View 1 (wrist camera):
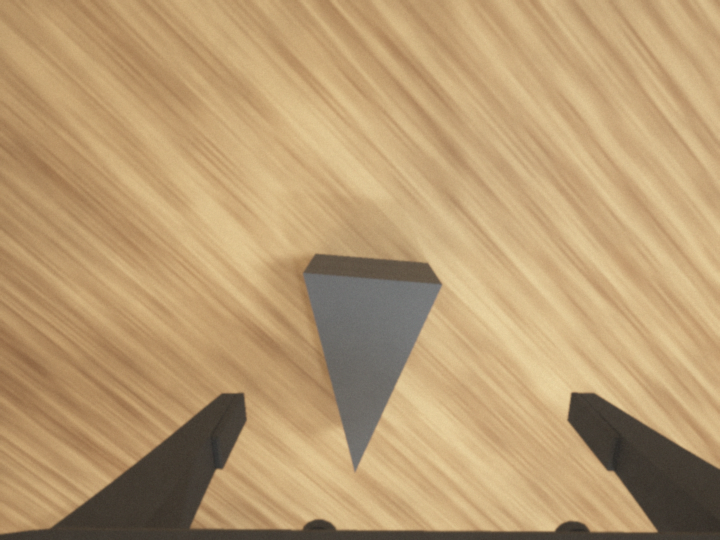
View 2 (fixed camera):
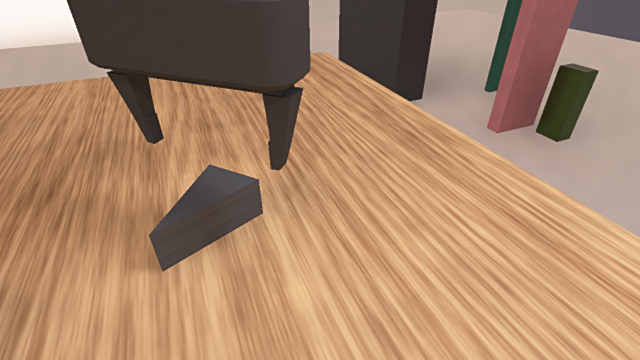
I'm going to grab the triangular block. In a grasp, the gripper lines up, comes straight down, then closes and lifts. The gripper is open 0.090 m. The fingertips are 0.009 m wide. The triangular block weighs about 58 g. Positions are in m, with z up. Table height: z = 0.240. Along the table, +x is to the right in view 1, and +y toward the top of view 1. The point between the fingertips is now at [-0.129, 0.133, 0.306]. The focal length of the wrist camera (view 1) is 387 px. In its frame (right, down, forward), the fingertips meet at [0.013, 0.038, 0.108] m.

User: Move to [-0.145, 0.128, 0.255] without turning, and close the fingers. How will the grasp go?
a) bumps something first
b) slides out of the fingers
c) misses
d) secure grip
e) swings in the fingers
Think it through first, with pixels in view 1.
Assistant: Open fingertips: [243, 343] and [463, 342]
Their height above the table: 0.015 m
Way in: clear.
The fingers overlap it by 0.018 m from their tips.
Width at the pads: 0.030 m
Once gripped, the pads press on it about 15° from head-on.
Weight: about 58 g
Center of mass: [366, 331], 0.005 m horizontally from the middle of where it's gripped
The pads can hold that.
Answer: d
